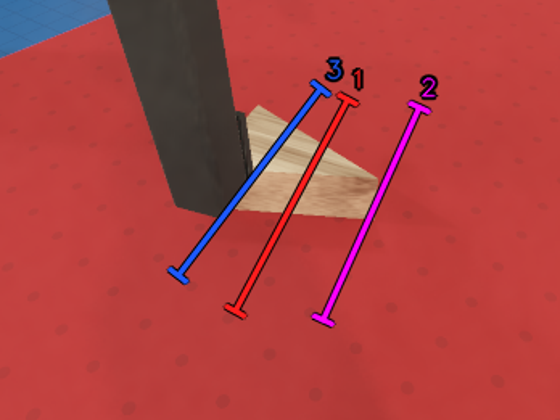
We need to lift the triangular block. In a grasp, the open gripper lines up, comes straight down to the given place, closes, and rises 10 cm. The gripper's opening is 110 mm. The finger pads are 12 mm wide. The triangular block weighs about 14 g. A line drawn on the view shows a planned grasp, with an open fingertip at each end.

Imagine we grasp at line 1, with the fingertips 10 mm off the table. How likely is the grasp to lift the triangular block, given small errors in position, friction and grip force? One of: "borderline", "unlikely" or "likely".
likely
